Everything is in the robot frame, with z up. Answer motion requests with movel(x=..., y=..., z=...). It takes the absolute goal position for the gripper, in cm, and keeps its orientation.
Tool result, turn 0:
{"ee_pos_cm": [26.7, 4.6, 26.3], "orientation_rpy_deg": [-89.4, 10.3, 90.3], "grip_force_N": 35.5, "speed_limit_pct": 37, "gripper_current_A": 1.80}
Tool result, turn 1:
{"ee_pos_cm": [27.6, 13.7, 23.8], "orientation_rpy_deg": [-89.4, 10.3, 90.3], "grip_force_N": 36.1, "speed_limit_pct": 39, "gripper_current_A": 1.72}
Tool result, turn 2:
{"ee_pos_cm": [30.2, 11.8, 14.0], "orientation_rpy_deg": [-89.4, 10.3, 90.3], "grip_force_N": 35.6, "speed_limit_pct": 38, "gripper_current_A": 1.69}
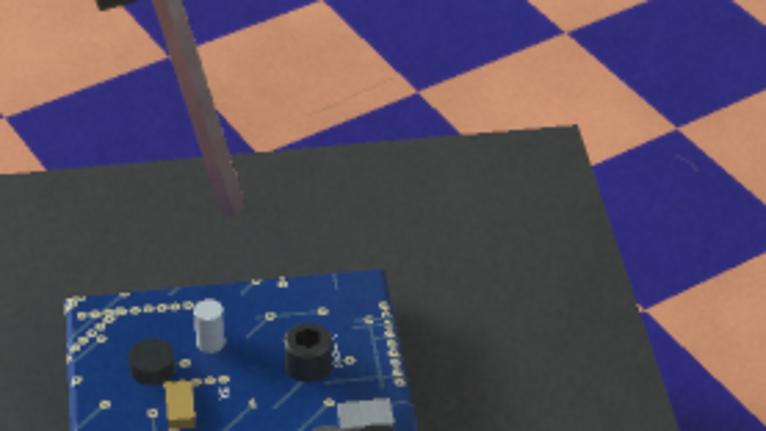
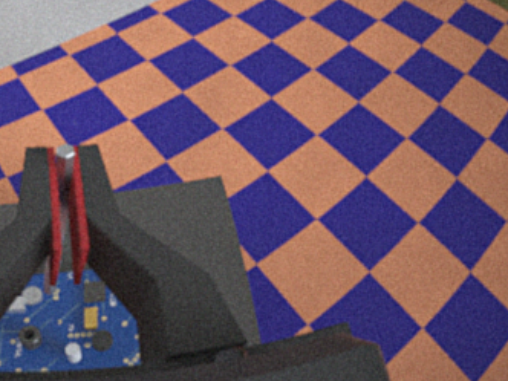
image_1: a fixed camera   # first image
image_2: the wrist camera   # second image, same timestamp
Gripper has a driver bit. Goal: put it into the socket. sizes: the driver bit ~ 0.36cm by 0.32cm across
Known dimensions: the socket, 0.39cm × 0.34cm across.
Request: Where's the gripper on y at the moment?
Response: 11.8 cm
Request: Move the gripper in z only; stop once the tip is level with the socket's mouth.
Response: movel(x=30.2, y=11.8, z=11.4)
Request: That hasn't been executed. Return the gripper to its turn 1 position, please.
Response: movel(x=27.6, y=13.7, z=23.8)
